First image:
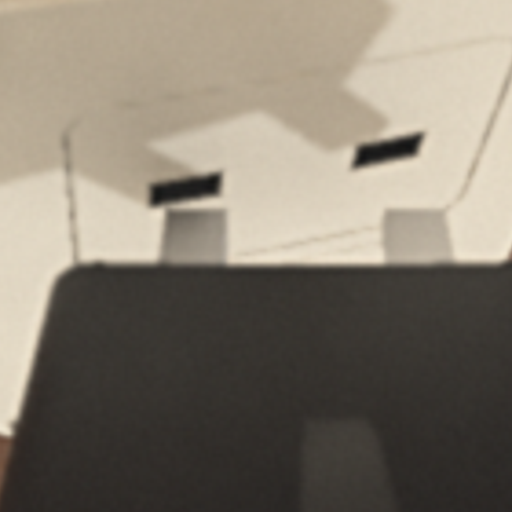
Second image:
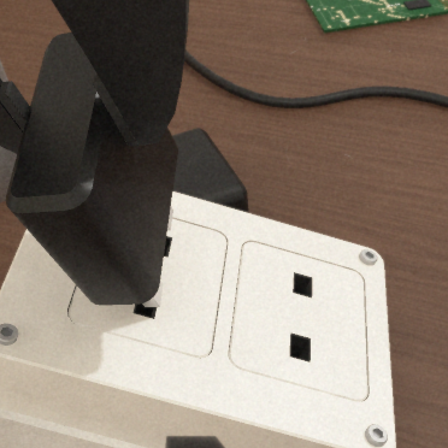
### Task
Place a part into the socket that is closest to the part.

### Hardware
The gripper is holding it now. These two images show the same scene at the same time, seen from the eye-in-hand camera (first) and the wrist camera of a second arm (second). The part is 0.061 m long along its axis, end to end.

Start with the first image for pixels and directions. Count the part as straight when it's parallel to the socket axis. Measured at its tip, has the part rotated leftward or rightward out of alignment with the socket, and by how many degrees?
Rightward, 9°

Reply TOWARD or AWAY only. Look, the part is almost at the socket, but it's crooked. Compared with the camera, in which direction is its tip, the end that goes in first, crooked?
AWAY

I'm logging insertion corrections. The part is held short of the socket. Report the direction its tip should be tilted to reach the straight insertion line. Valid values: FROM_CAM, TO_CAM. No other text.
TO_CAM
